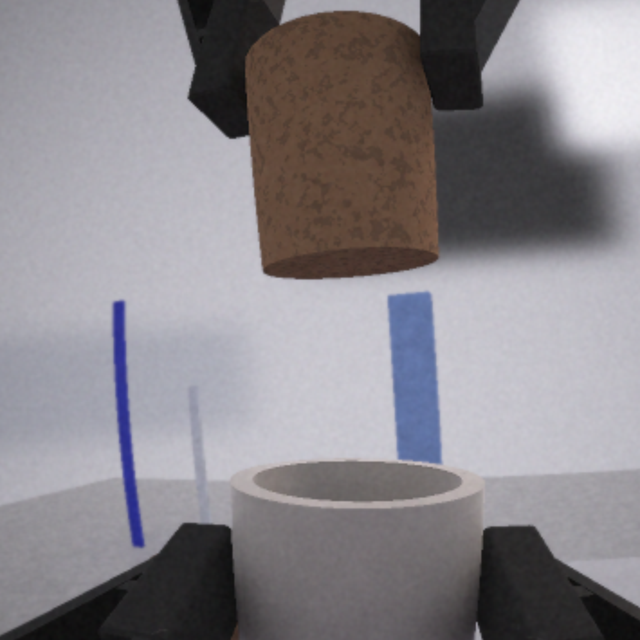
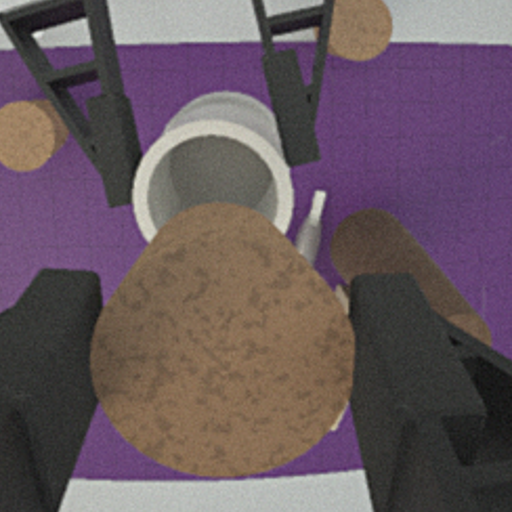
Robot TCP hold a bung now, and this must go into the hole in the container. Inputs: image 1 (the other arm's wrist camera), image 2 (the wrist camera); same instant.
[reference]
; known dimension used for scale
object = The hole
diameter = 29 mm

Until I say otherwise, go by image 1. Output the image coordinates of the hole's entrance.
(357, 477)
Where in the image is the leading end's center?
(350, 265)
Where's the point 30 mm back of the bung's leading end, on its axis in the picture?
(338, 91)
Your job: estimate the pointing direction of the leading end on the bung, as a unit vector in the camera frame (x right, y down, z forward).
[0.08, 0.99, 0.12]
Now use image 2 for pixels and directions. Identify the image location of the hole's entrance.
(212, 200)
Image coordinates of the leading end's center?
(219, 279)
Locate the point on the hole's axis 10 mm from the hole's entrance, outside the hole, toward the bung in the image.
(208, 212)
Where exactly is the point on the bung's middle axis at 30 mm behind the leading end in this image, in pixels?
(223, 350)
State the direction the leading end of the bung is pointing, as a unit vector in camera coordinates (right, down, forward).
[-0.07, -0.05, 1.00]
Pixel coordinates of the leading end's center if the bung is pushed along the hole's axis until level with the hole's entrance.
(227, 226)
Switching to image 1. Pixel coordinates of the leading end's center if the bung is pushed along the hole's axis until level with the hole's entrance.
(347, 468)
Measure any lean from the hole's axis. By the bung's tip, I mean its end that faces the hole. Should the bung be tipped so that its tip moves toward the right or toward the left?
Its tip should move toward the left.
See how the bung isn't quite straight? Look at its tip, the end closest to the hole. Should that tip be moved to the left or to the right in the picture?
Left
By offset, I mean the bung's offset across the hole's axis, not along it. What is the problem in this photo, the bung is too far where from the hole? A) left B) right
A
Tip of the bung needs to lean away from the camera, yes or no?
No
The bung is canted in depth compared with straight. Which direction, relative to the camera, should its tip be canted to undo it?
Toward the camera
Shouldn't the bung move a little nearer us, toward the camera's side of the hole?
Yes
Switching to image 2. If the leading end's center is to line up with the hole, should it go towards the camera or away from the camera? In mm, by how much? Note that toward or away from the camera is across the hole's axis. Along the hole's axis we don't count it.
towards, 5.2 mm
